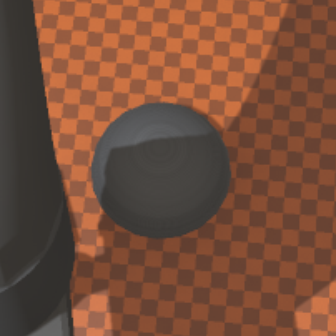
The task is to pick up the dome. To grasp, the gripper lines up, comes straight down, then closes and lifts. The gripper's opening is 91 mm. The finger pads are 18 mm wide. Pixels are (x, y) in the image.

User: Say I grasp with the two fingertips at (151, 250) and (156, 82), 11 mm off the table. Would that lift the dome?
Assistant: Yes
